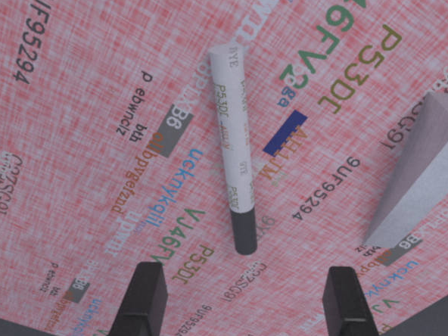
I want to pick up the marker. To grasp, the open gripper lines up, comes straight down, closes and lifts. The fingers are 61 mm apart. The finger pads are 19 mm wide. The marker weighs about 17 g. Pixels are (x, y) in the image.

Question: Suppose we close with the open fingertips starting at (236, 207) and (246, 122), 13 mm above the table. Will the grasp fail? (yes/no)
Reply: yes
